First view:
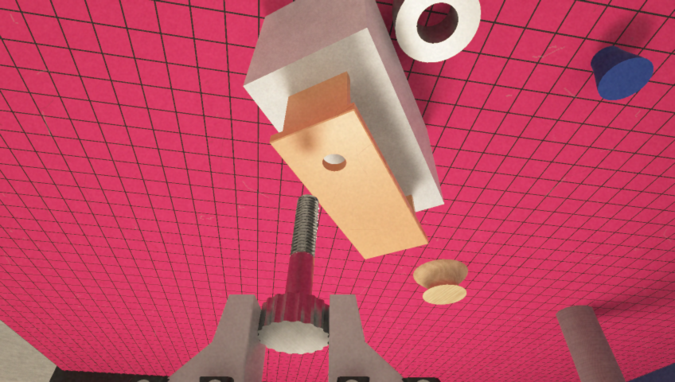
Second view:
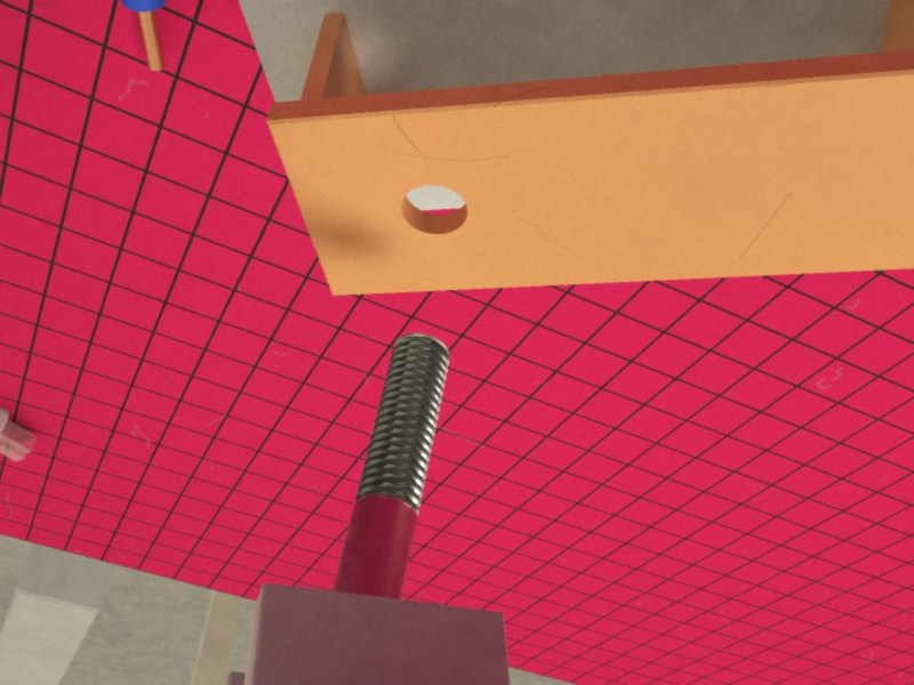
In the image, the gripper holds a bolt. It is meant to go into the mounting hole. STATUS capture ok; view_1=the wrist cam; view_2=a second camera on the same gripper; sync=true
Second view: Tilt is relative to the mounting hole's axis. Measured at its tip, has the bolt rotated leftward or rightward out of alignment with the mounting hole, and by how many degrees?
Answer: Rightward, 4°
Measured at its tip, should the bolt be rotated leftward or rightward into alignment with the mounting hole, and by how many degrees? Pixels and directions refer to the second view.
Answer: Leftward, 4°
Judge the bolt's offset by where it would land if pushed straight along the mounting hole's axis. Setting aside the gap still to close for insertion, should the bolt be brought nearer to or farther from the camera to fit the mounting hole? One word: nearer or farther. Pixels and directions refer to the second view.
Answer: nearer
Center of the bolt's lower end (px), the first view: (308, 201)
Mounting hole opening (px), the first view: (334, 162)
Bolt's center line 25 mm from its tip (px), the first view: (302, 258)
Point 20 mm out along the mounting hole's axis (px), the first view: (333, 202)
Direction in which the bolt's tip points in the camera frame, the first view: [0.02, -0.69, 0.72]
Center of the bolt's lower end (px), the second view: (422, 350)
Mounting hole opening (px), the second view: (434, 210)
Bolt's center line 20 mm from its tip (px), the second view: (393, 475)
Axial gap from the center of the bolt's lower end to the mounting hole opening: 17.3 mm
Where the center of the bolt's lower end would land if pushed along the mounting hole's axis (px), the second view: (433, 257)
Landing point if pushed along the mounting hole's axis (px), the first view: (311, 167)
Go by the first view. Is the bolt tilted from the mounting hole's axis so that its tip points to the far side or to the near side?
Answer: Far side
